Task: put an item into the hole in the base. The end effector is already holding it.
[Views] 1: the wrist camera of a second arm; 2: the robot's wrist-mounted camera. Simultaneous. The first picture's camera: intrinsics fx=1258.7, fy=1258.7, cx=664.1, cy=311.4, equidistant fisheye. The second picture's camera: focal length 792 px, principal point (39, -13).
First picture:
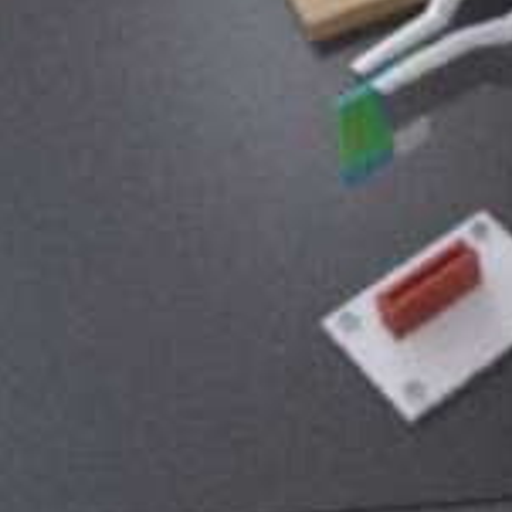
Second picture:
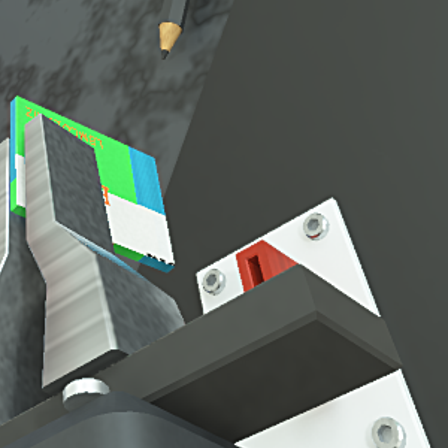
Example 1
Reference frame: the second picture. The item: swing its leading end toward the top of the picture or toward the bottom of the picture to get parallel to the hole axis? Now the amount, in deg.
down, 8 deg

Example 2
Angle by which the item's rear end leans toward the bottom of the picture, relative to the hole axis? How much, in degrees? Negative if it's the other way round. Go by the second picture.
8

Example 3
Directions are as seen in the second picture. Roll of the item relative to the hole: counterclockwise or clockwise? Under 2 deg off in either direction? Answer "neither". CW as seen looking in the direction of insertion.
neither

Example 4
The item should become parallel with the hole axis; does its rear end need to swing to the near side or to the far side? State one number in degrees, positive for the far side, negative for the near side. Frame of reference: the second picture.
-6

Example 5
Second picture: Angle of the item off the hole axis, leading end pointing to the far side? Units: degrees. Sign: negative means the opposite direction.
-6

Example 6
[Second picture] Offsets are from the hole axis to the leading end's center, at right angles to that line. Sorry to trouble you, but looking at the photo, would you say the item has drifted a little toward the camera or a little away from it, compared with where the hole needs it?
toward

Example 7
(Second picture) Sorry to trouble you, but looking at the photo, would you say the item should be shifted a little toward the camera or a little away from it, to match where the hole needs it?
away

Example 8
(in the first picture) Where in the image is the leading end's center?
(388, 159)

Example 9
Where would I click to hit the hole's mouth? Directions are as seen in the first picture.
(426, 273)

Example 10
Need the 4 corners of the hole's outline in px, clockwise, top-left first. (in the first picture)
(385, 296), (459, 245), (465, 251), (391, 302)

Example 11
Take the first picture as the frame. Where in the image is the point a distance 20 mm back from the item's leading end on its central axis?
(384, 109)

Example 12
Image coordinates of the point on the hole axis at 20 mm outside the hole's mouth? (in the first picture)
(415, 225)

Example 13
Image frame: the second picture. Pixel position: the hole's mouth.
(264, 308)

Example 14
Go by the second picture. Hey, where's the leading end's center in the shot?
(161, 212)

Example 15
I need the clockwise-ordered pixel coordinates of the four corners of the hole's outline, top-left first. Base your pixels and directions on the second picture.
(246, 259), (255, 254), (285, 364), (274, 369)

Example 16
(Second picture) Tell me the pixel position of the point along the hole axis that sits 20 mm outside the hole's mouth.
(203, 270)

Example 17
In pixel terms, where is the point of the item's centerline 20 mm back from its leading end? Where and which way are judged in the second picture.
(71, 174)

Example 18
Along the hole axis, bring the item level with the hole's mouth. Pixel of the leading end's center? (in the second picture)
(289, 294)

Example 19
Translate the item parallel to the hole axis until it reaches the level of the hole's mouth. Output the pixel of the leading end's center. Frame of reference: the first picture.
(411, 260)

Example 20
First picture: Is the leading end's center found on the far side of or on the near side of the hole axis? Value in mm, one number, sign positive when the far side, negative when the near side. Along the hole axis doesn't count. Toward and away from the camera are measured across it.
6

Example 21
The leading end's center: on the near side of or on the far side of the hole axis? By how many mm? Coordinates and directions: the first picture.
far side, 6 mm
